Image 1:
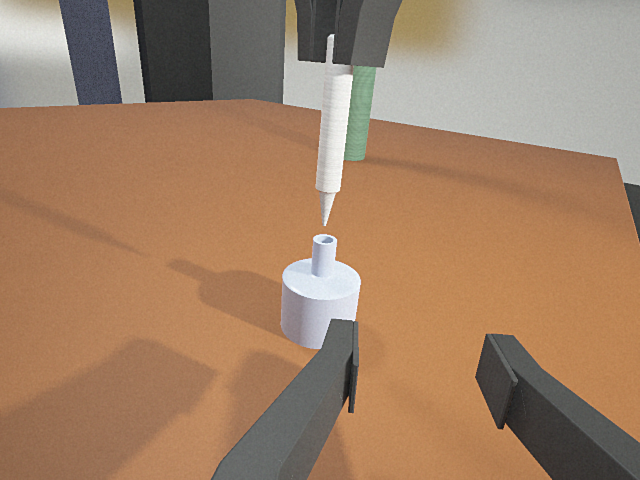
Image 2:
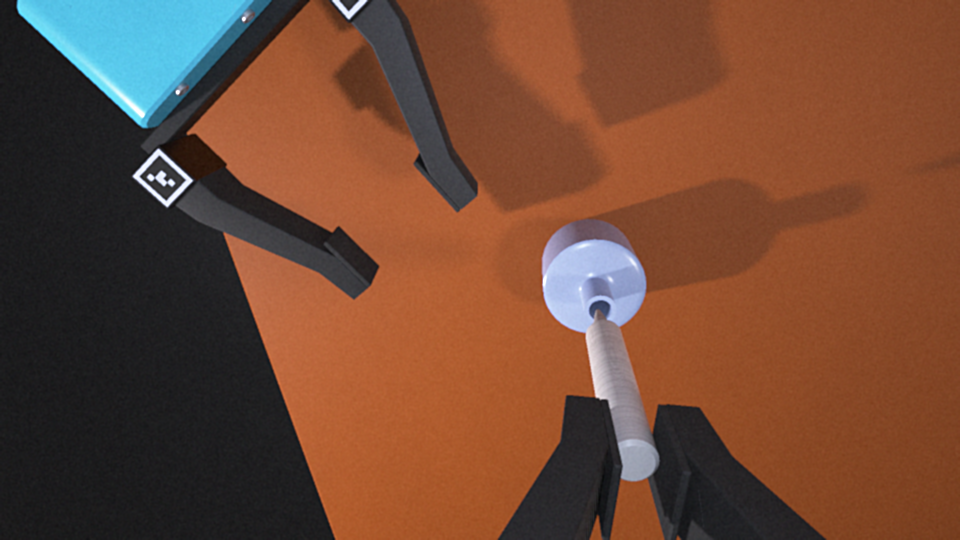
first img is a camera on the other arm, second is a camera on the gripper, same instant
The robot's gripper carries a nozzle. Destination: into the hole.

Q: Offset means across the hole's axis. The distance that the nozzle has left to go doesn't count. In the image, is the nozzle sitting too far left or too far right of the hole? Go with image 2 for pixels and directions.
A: Left
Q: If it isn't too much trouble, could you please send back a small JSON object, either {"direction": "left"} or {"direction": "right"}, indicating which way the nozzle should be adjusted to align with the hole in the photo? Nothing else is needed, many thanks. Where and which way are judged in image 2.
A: {"direction": "right"}
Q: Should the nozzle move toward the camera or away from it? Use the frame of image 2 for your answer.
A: away
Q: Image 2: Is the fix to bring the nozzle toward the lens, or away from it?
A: Away from the lens, 4.6 mm.
